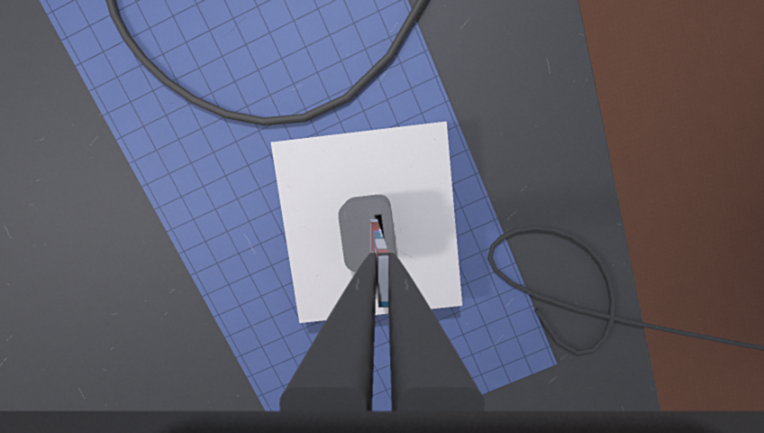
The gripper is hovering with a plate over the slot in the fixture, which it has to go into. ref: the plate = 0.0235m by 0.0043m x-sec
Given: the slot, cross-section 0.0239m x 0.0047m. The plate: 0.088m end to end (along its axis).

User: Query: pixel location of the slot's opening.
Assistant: (380, 232)
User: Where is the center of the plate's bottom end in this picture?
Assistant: (373, 237)
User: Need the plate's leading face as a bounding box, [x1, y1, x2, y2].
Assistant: [370, 219, 377, 254]
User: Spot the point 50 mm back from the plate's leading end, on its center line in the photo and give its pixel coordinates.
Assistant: (378, 256)
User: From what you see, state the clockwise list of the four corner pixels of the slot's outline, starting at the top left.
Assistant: (374, 215), (381, 214), (385, 248), (378, 249)
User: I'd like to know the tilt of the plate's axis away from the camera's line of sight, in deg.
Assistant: 12°
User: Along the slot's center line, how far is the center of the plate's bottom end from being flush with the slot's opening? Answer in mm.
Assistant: Unclear from nearly end-on: probably 0 to 16 mm. A side view would settle it.
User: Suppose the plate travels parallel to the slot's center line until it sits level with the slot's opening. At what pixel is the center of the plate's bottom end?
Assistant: (374, 233)
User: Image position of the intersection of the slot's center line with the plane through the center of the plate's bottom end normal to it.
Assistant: (379, 236)
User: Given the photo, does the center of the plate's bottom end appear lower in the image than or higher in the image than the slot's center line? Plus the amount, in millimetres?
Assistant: lower, 1 mm
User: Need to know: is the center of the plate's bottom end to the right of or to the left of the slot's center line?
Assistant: left
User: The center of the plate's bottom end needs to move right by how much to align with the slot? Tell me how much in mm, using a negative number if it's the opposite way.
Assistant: 4
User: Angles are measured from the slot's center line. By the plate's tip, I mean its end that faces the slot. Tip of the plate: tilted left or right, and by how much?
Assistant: Left by 4°
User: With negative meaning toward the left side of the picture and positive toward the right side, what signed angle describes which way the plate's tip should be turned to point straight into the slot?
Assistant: +4°
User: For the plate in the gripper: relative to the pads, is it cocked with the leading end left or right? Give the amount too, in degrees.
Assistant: left, 4°
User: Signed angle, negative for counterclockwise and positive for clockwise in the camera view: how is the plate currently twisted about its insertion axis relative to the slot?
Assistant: 7°
